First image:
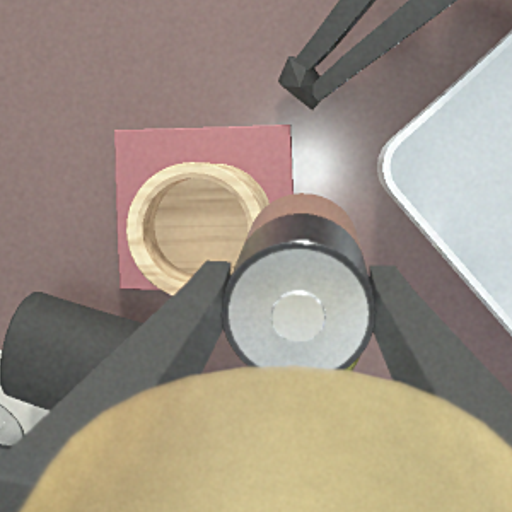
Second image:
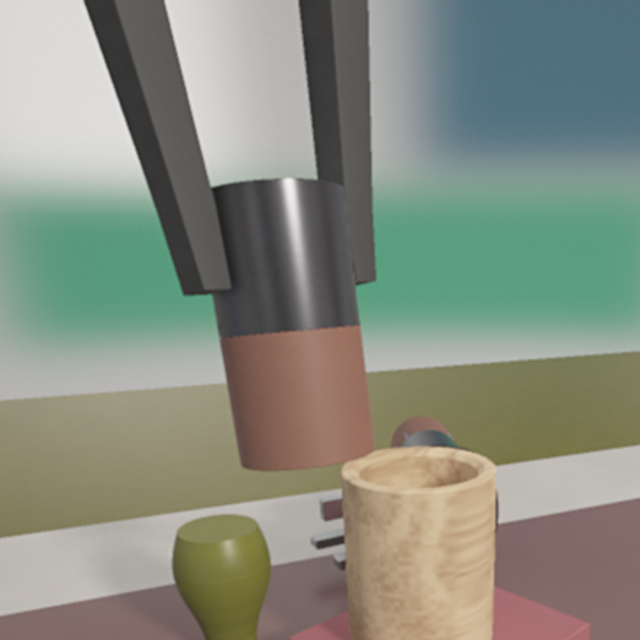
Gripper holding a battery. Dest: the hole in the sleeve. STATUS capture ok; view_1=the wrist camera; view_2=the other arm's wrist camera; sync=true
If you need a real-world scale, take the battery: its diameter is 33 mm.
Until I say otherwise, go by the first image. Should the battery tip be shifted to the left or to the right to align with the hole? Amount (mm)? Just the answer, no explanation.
left, 33.7 mm
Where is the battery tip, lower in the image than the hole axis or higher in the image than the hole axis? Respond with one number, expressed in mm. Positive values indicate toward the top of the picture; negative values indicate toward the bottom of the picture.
-3.4
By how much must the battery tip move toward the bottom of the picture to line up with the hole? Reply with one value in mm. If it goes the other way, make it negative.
-3.4
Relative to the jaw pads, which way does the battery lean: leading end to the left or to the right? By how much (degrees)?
right, 1 deg
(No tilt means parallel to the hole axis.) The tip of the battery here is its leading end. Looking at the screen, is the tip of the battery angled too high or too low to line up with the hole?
Too high
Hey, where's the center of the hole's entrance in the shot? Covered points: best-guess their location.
(194, 231)
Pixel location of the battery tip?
(302, 247)
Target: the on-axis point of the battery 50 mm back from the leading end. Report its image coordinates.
(299, 299)
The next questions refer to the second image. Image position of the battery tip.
(309, 457)
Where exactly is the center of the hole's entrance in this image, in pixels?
(418, 467)
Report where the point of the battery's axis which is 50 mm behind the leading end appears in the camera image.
(278, 244)
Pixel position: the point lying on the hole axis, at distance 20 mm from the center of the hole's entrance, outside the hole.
(417, 396)
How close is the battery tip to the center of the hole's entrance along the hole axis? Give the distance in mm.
9.1 mm
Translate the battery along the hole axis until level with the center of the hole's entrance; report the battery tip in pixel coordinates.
(311, 492)
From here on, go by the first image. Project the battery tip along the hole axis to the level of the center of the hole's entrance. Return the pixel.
(303, 244)
